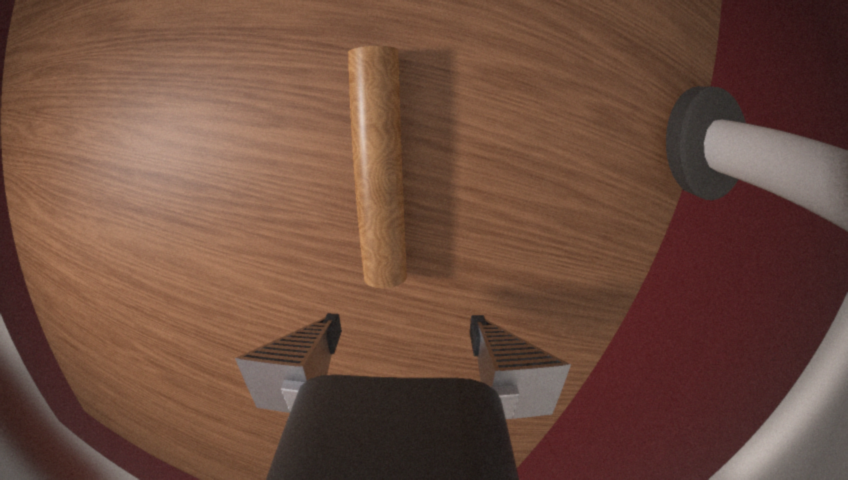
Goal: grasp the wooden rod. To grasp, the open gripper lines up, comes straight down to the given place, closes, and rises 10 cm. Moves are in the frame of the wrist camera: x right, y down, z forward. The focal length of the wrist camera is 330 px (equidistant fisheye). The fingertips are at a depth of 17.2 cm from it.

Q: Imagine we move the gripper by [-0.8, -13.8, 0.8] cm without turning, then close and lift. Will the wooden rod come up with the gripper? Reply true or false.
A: true

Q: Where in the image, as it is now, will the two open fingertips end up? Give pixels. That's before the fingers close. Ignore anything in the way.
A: [334, 86] and [451, 83]
